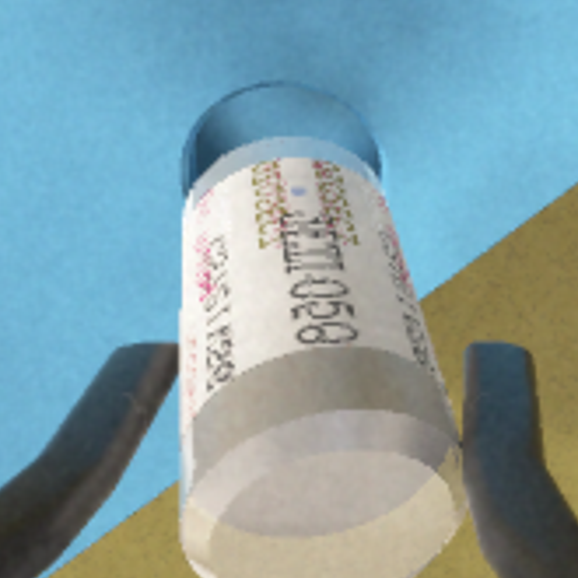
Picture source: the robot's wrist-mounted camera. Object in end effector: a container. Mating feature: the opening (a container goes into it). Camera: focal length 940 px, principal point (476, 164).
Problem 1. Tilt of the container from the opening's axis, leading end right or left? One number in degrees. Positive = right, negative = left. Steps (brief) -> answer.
Leading end at (286, 213)
30 mm back along its center line: (314, 401)
If it were straight, that would be at (258, 370)
The difference has a component of 61.8 px right
At about 11.42 px/mm, that's 61.8 / 11.42 = 5.4 mm
Its rear end leans asin(5.4 / 30) = 10° that way, so its leading end points left
=> -10

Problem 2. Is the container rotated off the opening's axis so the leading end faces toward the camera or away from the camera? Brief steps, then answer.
Leading end at (286, 213)
30 mm back along its center line: (314, 401)
If it were straight, that would be at (258, 370)
The difference has a component of 27.5 px away from the camera
At about 9.27 px/mm, that's 27.5 / 9.27 = 3.0 mm
Its rear end leans asin(3.0 / 30) = 6° that way, so its leading end points toward the camera
=> Toward

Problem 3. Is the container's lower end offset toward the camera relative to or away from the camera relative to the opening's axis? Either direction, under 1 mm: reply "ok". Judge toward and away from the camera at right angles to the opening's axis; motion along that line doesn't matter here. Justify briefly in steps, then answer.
Leading end at (286, 213), opening at (285, 178)
Gap along the axis ≈ 12.9 mm
Pushed straight in, it lands at (294, 167)
Its miss has a component of 12.7 px toward the camera
Scale that way ≈ 7.03 px/mm
Offset = 12.7 / 7.03 = 1.8 mm
=> Toward

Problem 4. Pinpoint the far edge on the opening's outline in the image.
(270, 260)

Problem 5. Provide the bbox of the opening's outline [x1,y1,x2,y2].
[187, 88, 381, 261]

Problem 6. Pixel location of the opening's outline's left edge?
(187, 161)

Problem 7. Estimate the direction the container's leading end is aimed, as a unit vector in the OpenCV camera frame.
[-0.25, -0.52, 0.82]

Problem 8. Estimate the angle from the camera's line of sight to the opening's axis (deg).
26

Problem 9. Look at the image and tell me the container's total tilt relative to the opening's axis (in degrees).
12
